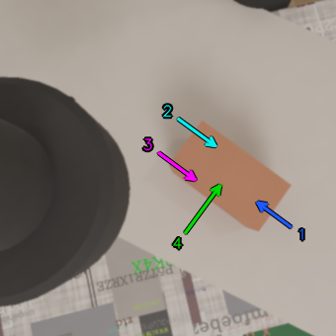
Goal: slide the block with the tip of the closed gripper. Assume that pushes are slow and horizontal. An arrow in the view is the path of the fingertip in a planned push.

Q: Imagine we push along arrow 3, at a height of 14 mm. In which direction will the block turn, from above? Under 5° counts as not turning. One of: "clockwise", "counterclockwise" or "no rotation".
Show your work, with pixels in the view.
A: The push goes from (159, 153) to (194, 179).
In the view, it goes mostly right.
The center of mass is at (226, 178).
The push's line passes below the center of mass.
Pushing right, below the center of mass, turns it counterclockwise.
Answer: counterclockwise
